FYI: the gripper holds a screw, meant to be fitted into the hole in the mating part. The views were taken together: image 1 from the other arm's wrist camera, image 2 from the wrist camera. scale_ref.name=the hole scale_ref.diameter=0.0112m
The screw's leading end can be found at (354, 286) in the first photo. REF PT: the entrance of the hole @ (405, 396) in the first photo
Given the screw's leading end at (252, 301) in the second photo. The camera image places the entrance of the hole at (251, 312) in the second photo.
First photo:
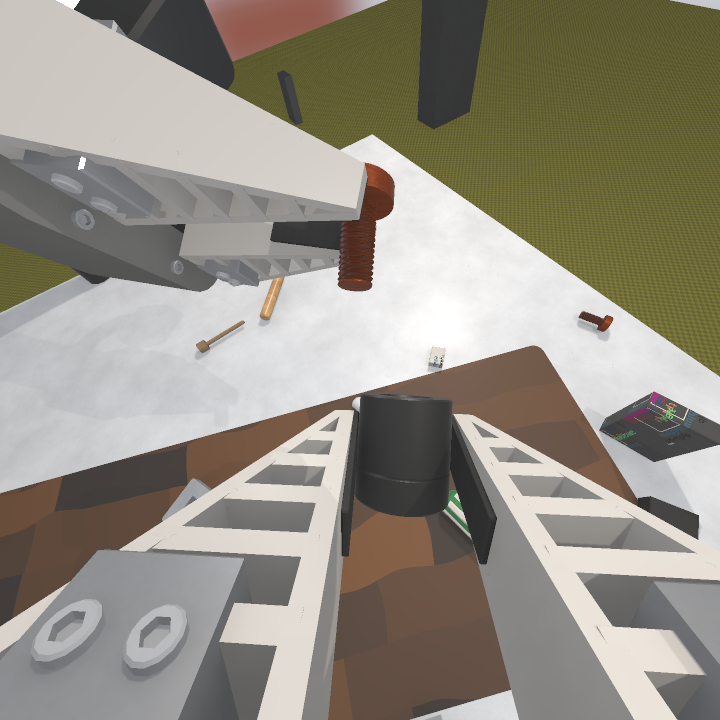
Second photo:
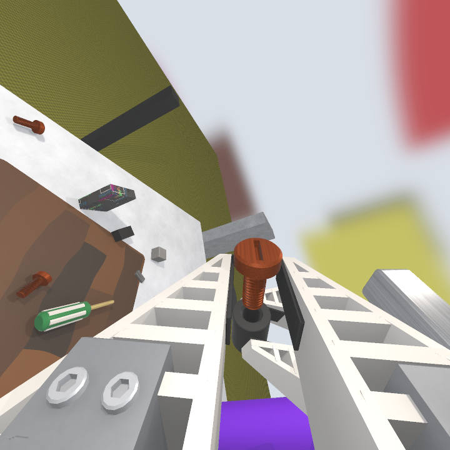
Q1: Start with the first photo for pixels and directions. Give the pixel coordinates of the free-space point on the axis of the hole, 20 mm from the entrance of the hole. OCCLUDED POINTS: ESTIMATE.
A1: (409, 319)
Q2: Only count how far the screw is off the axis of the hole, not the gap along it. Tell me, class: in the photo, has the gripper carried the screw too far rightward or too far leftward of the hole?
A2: It has carried it too far leftward.
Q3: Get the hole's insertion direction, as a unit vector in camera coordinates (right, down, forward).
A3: [-0.06, 1.00, -0.06]
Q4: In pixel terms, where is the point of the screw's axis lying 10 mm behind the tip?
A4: (357, 251)
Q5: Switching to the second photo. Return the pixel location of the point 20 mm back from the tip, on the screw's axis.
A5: (255, 269)
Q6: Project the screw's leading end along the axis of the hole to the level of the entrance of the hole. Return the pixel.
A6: (248, 337)
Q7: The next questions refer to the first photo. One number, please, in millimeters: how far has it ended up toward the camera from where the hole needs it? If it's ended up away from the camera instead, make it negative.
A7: -4 mm
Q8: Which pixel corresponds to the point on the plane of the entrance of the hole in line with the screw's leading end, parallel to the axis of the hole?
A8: (347, 391)
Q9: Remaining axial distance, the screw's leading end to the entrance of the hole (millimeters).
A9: 29 mm
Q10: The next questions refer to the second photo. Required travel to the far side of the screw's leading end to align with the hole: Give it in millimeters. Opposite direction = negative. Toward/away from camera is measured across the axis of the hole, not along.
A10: 16
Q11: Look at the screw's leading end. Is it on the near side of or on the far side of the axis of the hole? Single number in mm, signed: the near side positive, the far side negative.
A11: 16
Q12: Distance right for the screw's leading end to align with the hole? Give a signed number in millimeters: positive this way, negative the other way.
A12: 0
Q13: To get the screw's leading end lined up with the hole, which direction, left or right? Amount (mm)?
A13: 0 mm
